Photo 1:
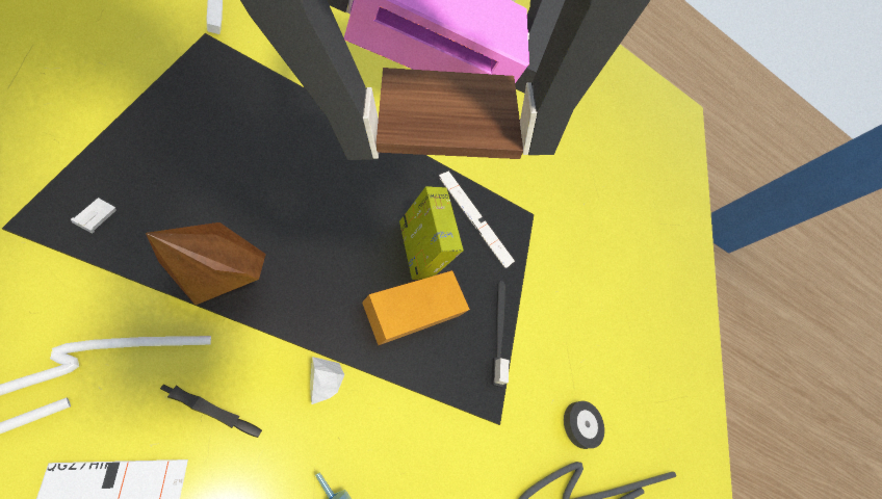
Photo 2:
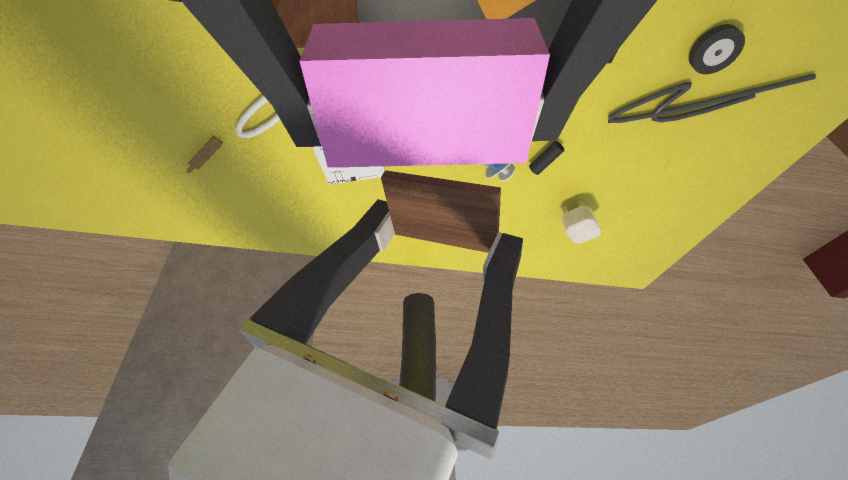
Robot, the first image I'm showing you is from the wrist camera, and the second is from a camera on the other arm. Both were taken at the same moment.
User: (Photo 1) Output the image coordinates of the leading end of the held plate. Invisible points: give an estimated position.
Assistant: (448, 76)
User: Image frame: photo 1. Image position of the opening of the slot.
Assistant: (438, 42)
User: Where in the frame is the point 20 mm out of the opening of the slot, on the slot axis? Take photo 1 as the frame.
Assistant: (434, 73)
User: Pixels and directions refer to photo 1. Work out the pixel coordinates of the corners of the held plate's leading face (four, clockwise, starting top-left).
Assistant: (382, 67), (514, 75), (511, 85), (383, 77)
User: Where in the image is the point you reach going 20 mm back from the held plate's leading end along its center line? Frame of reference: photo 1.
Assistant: (449, 112)
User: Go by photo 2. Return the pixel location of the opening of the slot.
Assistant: (422, 154)
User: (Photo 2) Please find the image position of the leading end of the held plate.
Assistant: (438, 181)
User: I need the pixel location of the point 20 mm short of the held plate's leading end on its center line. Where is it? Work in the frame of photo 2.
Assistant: (442, 214)
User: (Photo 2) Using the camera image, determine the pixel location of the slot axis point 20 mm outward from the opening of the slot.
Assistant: (423, 191)
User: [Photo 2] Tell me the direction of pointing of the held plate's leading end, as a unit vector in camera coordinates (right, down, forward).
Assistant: [-0.11, -0.63, -0.77]
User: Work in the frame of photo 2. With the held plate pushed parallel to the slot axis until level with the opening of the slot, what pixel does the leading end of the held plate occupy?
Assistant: (438, 151)
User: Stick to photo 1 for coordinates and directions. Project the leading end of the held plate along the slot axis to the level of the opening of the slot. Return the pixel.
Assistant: (451, 51)
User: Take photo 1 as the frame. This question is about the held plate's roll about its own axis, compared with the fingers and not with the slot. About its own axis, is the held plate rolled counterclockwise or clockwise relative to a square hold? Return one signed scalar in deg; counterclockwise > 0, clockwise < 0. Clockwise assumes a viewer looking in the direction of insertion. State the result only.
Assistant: -6
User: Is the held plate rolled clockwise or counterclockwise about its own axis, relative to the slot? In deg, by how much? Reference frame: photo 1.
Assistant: 20° counterclockwise
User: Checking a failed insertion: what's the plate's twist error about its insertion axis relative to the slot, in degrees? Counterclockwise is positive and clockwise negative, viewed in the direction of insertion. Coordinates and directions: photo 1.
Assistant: 20°
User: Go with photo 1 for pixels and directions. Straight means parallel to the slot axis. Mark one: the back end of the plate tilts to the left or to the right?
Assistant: right
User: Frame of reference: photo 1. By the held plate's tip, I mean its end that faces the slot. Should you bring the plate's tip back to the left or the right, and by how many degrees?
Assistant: The right, 5°
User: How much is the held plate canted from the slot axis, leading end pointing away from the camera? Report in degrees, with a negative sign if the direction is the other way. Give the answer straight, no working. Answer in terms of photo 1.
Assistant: -1
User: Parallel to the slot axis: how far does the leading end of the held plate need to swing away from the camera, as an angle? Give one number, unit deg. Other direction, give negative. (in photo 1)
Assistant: 1
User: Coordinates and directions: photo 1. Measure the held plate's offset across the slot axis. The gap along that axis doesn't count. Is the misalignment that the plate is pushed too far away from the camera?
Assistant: Yes
